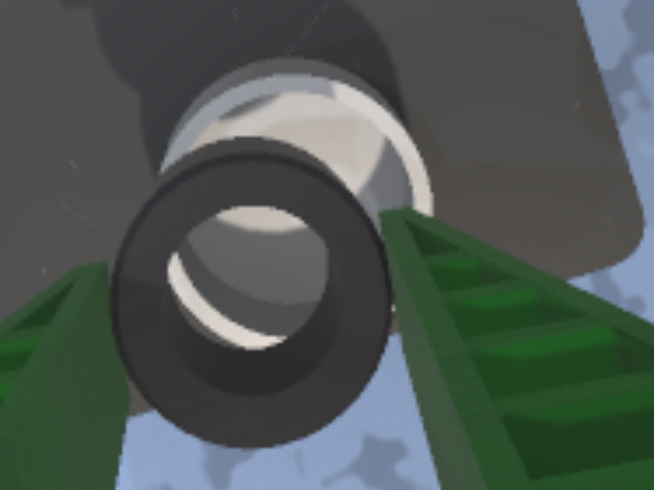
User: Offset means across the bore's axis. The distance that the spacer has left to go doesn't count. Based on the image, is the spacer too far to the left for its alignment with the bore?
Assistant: Yes
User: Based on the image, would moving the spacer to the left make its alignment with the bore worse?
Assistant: Yes
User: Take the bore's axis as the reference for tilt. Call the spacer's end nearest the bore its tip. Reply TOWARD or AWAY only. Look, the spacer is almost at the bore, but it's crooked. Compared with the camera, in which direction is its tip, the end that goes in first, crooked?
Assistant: AWAY
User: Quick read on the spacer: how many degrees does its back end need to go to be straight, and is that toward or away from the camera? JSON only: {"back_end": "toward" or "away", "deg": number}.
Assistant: {"back_end": "away", "deg": 8}
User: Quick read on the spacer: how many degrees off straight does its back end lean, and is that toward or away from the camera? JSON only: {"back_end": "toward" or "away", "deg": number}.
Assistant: {"back_end": "toward", "deg": 8}
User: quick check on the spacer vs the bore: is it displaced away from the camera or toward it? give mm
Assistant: away from the camera, 1.0 mm
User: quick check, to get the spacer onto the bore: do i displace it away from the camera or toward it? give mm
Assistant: toward the camera, 1.0 mm
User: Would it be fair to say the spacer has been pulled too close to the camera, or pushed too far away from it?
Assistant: pushed
